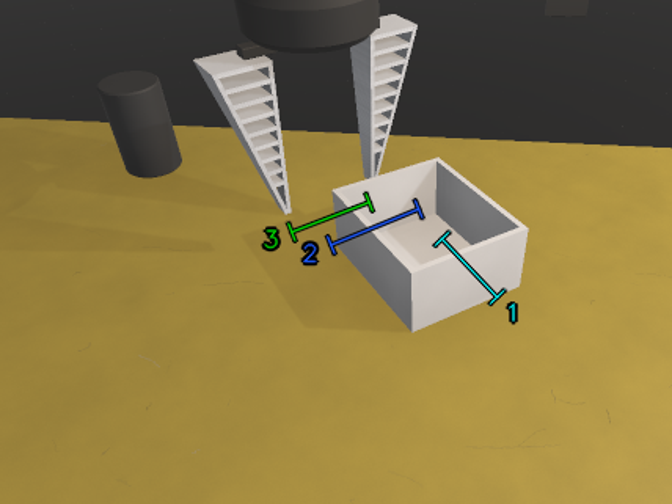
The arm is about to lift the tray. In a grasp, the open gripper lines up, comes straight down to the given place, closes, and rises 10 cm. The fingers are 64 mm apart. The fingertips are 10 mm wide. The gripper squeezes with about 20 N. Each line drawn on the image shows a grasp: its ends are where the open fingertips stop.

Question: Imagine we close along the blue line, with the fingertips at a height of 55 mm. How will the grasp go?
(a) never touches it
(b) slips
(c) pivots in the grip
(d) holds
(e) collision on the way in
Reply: a
